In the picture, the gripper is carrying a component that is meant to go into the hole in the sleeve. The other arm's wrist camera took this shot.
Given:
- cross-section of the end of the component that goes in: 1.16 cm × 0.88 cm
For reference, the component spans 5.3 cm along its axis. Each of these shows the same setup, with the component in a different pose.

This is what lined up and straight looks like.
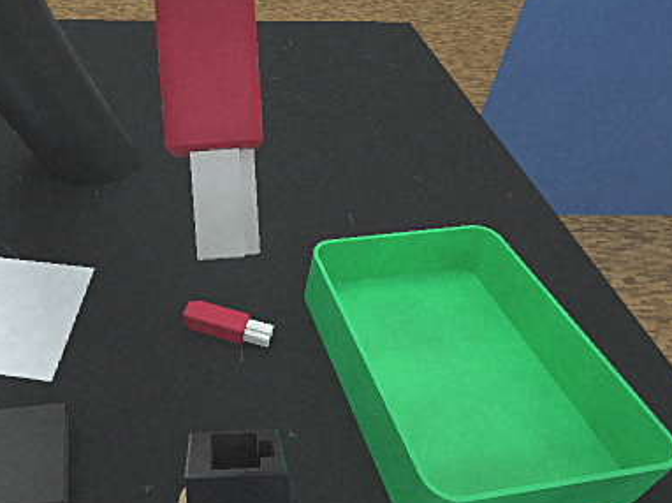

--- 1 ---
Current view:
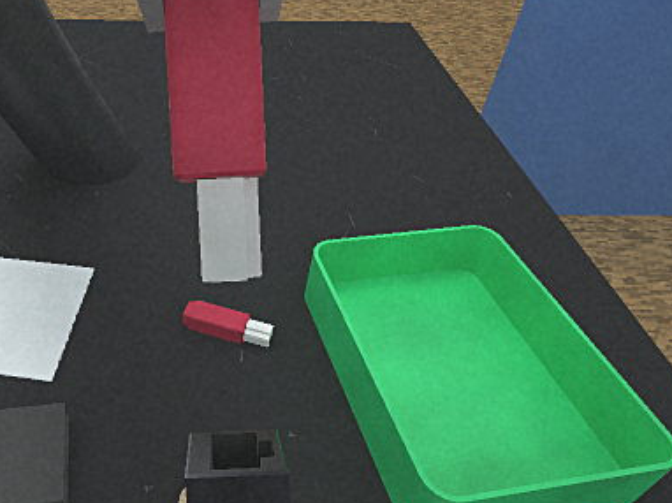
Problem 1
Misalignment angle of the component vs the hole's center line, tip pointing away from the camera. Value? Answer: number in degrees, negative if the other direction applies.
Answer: -1
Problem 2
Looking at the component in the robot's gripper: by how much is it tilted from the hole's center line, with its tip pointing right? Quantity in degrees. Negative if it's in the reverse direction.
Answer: -1

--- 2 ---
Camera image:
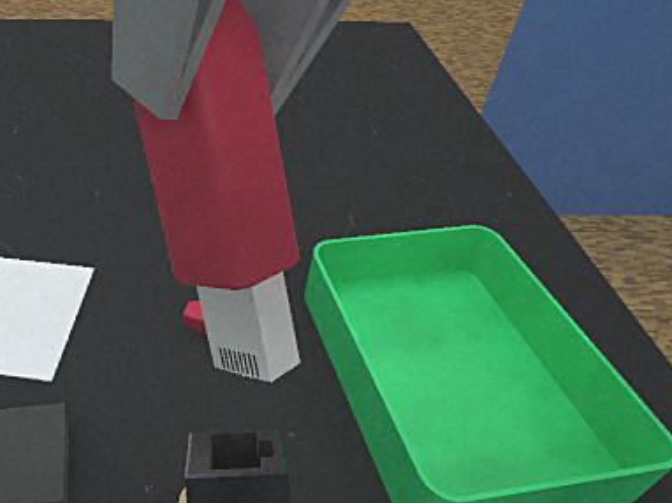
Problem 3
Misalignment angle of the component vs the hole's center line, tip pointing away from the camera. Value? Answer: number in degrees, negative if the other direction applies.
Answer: +8
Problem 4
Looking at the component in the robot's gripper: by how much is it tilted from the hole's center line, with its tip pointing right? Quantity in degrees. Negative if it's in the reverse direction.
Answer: +8

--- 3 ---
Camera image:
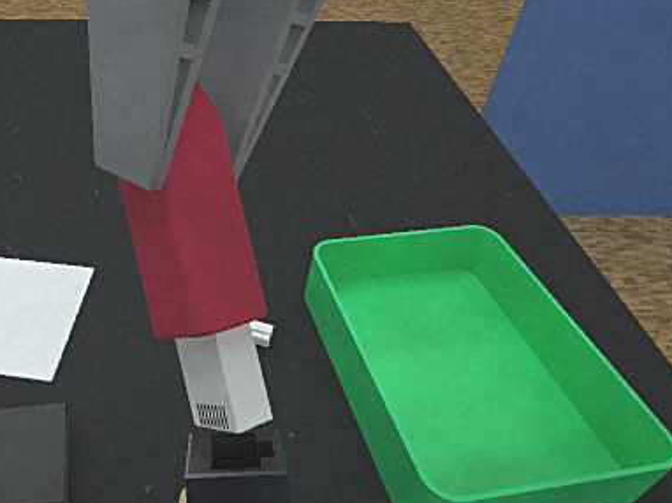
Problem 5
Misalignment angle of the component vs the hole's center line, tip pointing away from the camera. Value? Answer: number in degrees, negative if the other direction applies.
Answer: -7
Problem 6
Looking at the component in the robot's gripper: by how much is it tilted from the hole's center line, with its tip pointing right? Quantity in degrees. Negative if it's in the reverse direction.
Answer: +9
